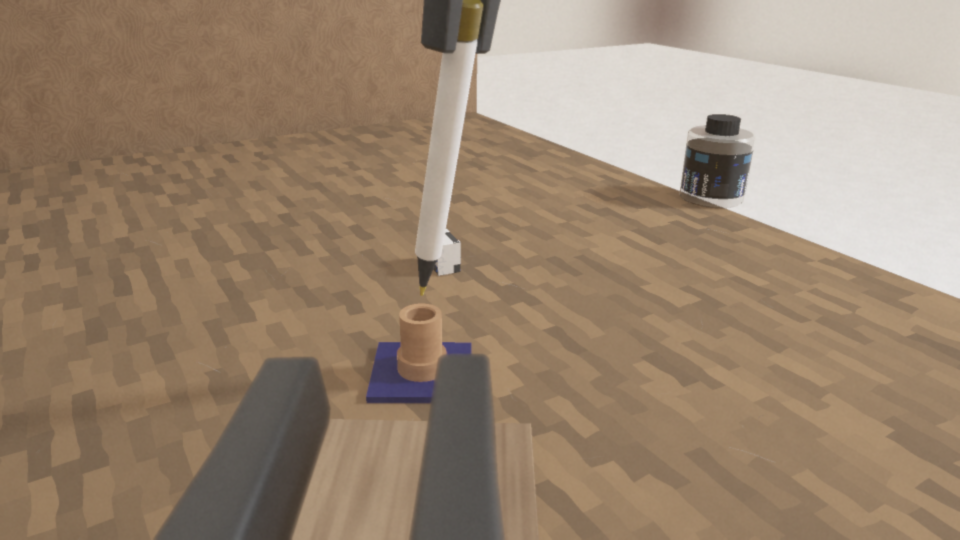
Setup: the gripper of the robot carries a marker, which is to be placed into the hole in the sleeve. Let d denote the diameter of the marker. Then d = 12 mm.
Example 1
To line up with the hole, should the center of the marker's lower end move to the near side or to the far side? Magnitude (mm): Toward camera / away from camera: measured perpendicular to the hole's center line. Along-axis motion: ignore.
0.2 mm to the far side

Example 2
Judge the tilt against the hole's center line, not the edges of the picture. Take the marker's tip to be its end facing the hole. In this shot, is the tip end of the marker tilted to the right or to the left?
It's tilted to the left.

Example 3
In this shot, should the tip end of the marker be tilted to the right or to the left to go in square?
It should be tilted to the right.

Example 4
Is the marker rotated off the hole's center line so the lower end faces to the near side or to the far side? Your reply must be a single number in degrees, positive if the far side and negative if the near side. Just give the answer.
+12
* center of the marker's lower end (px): x=421, y=295
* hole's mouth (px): x=420, y=313
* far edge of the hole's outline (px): x=420, y=306
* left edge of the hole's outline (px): x=406, y=314
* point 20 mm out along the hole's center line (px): x=419, y=276
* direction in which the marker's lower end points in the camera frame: [-0.17, 0.79, 0.59]
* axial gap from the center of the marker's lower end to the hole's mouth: 9.9 mm
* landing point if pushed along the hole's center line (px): x=422, y=313
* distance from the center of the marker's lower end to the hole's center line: 0.8 mm
